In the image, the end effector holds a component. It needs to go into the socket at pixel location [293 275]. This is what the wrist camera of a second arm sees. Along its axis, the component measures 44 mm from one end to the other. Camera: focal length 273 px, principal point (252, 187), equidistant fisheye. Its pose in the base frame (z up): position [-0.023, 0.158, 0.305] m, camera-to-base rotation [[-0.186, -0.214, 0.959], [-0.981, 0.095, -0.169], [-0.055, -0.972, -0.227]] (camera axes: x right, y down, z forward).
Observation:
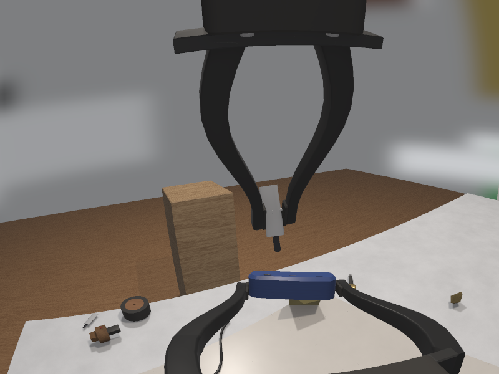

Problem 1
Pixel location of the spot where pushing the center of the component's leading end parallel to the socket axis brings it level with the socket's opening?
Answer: (277, 276)

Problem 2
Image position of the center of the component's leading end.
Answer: (277, 251)

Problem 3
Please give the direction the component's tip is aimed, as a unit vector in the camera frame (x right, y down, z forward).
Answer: [0.15, 0.99, 0.00]

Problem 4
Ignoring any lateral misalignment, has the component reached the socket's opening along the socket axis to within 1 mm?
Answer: no

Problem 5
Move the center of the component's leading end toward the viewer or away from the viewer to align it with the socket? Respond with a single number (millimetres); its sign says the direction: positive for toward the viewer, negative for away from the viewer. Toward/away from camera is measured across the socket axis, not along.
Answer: -2.8

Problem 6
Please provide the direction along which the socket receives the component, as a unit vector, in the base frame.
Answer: [-0.19, 0.08, -0.98]

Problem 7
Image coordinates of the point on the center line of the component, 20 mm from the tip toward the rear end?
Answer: (273, 222)

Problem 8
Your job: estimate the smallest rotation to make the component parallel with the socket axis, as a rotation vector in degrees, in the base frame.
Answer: [8, -3, -2]

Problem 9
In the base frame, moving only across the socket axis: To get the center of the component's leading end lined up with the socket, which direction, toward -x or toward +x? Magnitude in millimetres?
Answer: -x, 0.6 mm

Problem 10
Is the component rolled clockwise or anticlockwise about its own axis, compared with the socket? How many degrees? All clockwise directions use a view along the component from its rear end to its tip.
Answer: Hard to tell from this view: probably between 53° clockwise and 19° anticlockwise. A closer look or another angle would help.

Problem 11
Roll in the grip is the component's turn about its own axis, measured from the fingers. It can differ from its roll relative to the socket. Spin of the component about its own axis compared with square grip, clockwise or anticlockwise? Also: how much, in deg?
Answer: Unclear from this view: somewhere between 66° clockwise and 6° anticlockwise. A closer look or another angle would help.

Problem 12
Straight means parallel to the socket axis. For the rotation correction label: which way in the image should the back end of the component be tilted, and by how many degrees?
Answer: Right, 8°

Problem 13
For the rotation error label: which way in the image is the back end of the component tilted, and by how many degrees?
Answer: Left, 8°

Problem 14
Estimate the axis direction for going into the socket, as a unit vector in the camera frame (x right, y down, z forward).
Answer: [0.01, 1.00, 0.02]

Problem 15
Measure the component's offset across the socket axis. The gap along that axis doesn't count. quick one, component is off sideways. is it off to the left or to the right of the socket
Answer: to the left

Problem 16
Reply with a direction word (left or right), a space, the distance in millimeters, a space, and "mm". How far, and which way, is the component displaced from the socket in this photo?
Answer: left 10.5 mm
